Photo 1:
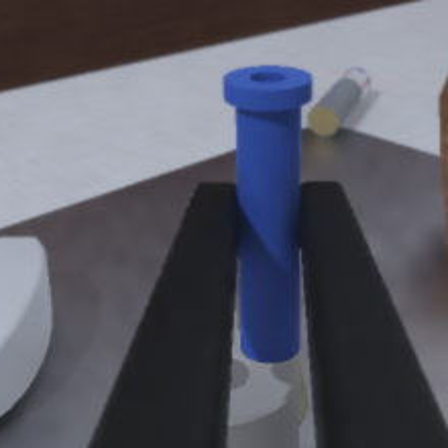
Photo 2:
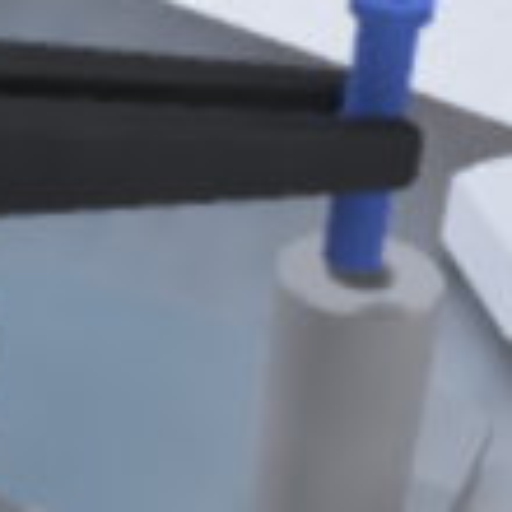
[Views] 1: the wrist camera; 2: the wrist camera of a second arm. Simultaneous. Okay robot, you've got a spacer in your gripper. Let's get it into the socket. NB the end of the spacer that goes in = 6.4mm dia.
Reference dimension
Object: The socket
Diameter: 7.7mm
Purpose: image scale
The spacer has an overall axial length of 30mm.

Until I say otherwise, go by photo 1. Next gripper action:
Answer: Shift the spacer 6.2 mm left and 3.9 mm away from the camera. Then push it straight in.

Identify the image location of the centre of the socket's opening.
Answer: (215, 371)

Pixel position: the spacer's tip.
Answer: (270, 346)

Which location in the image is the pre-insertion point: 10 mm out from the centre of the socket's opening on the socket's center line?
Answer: (212, 293)

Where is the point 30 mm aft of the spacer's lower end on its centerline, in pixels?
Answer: (267, 79)

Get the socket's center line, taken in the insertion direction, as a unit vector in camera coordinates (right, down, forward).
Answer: [0.01, 0.93, 0.36]

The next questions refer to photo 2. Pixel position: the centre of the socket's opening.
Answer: (361, 271)

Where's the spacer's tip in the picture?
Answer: (351, 257)

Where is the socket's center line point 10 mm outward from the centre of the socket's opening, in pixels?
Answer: (374, 192)

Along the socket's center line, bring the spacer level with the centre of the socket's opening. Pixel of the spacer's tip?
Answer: (344, 301)

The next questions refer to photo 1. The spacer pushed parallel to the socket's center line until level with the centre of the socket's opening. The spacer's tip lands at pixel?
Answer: (270, 389)
